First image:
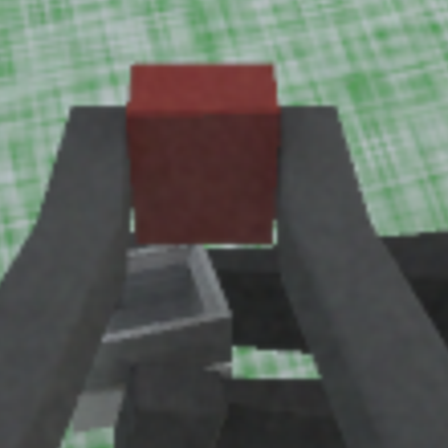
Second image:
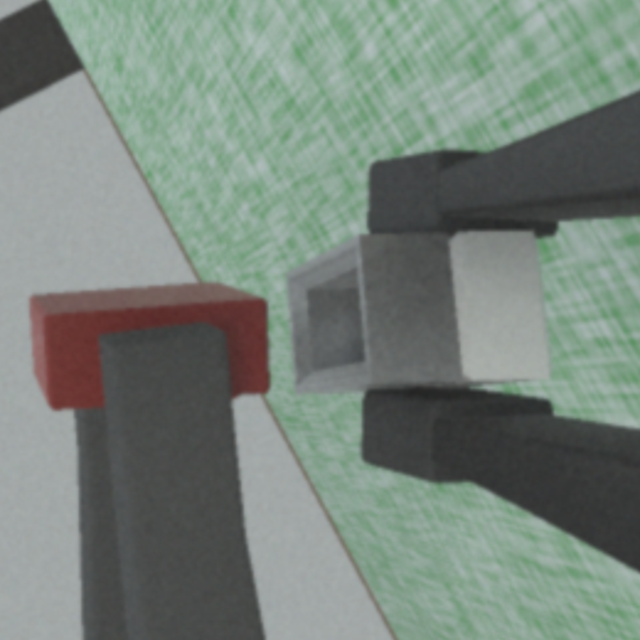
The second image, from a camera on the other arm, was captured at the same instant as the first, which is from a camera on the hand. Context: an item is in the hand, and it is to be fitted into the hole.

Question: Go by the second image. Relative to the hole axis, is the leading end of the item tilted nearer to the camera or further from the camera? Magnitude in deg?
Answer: 0°

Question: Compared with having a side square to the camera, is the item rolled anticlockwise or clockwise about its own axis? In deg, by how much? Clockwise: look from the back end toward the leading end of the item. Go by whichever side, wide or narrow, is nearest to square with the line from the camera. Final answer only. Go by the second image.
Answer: 10° clockwise

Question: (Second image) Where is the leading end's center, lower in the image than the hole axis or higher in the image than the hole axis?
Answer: lower

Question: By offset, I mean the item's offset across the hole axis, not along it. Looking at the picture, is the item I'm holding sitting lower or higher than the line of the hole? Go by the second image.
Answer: lower

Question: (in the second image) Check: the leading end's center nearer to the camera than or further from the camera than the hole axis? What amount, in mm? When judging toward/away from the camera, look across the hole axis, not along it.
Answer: 11.9 mm nearer

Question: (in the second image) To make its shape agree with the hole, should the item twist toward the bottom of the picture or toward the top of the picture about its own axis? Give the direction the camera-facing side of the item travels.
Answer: up
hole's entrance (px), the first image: [132, 291]
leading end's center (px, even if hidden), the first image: [204, 221]
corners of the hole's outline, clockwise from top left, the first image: [60, 276], [187, 253], [206, 305], [73, 332]
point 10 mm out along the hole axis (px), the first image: [127, 247]
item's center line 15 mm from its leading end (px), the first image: [203, 146]
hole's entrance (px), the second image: [323, 321]
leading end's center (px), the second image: [243, 332]
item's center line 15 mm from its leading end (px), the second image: [125, 341]
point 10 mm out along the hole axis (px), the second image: [253, 323]
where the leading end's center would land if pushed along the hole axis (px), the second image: [360, 329]
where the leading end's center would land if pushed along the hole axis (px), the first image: [206, 288]
